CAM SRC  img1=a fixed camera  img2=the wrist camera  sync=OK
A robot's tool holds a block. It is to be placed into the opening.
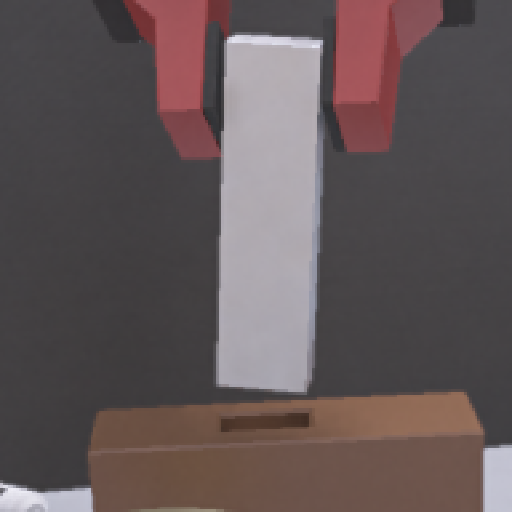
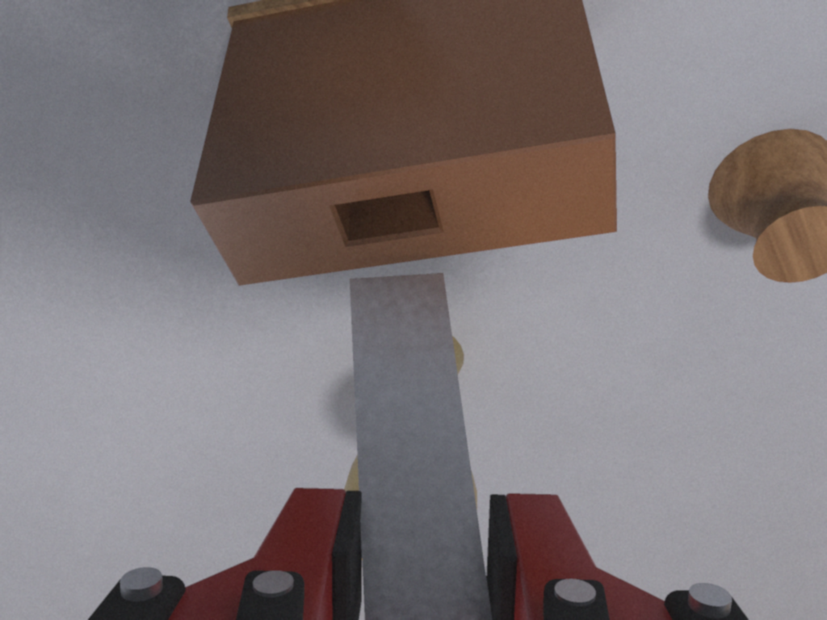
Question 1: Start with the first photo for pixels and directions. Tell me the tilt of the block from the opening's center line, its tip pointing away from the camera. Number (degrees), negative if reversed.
1
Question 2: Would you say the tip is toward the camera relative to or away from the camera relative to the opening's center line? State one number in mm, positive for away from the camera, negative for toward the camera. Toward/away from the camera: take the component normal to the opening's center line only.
-8.3
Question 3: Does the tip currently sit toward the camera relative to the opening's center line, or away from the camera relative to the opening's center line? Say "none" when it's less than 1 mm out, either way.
toward
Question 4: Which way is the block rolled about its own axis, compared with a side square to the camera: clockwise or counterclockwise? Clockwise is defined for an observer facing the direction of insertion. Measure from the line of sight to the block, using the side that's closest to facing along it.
clockwise
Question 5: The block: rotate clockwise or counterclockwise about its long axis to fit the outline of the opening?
counterclockwise
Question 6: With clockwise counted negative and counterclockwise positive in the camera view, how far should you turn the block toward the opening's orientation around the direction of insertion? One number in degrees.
+12°
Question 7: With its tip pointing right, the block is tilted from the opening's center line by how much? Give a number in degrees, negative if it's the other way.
-4
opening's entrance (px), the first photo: [265, 419]
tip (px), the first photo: [265, 382]
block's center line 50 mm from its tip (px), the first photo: [274, 127]
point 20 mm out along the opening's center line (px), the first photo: [261, 325]
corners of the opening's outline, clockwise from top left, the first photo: [221, 413], [308, 409], [311, 425], [221, 430]
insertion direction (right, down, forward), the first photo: [0.03, 0.95, 0.32]
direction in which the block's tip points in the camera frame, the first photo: [-0.05, 0.94, 0.33]
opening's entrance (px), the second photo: [387, 219]
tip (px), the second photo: [396, 290]
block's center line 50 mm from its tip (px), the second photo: [420, 545]
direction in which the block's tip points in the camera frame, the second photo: [-0.08, -0.78, 0.62]
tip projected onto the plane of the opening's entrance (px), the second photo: [397, 248]
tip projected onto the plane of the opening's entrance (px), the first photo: [267, 433]
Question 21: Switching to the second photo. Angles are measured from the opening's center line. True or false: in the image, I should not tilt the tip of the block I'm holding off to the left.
True
